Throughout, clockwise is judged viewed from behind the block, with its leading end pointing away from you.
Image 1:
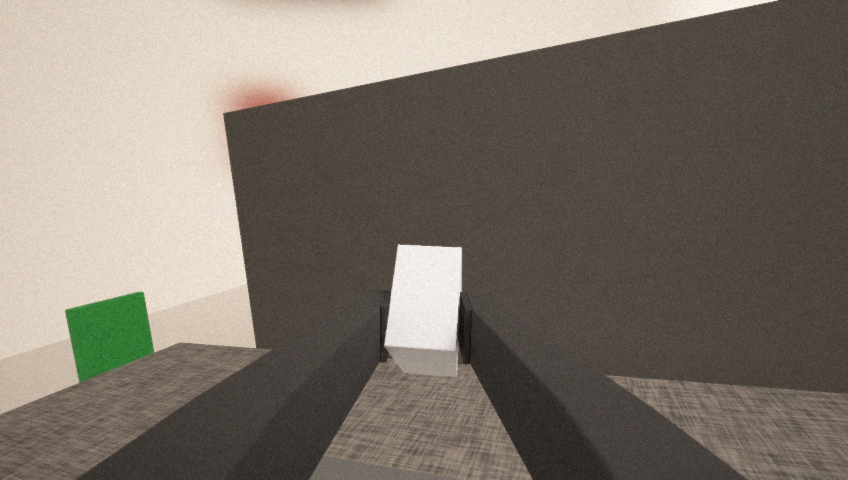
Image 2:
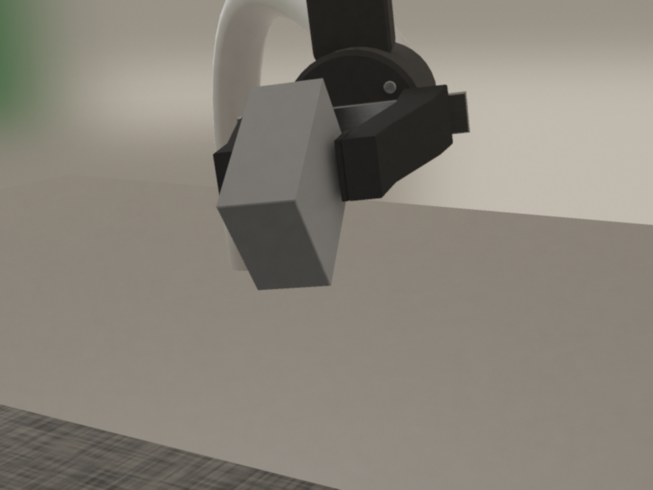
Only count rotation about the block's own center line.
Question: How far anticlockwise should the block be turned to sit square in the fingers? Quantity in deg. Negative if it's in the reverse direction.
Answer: 4
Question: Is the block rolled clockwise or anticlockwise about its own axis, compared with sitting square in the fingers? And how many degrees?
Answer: clockwise, 4 deg
